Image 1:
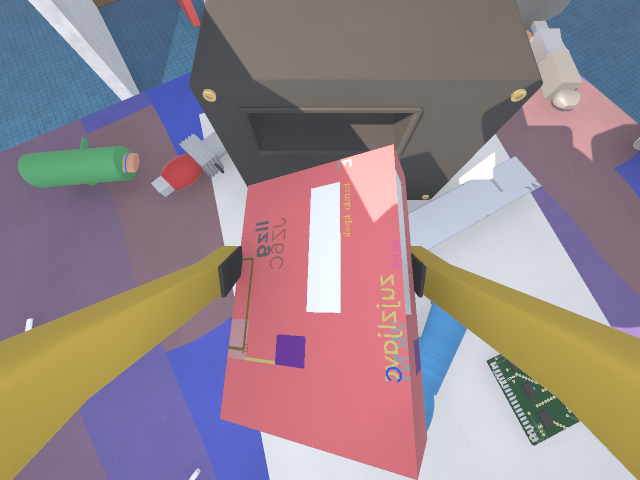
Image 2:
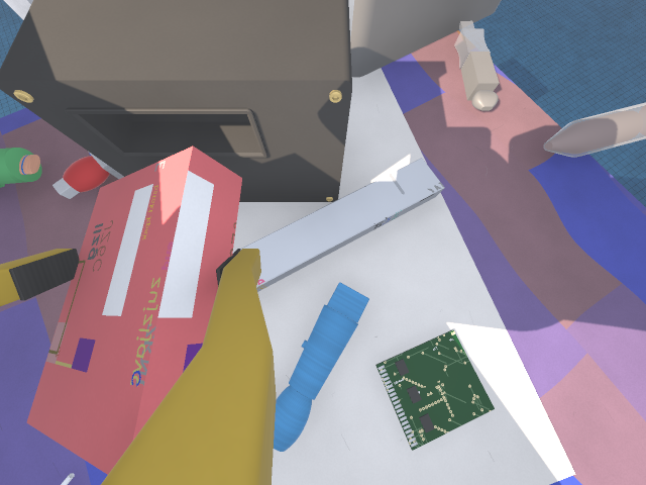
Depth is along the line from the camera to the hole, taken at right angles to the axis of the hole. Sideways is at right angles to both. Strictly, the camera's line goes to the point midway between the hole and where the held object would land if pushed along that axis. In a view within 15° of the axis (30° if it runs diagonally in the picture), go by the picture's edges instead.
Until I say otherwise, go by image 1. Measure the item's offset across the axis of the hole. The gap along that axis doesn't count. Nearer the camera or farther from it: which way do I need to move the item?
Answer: Nearer the camera.
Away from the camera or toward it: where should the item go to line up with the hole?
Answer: Toward it
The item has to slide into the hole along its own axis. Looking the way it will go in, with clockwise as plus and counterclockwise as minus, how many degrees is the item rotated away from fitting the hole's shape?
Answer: -28°
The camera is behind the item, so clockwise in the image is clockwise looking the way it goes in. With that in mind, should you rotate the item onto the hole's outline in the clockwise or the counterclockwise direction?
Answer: Rotate it in the clockwise direction.
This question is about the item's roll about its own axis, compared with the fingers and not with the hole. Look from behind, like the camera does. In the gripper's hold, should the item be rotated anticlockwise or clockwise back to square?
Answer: It should be rotated clockwise by 28 degrees.
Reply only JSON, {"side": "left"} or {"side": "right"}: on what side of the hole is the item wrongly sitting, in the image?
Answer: {"side": "left"}
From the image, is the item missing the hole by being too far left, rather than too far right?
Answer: Yes
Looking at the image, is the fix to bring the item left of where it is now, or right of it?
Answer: The fix is to bring it right.
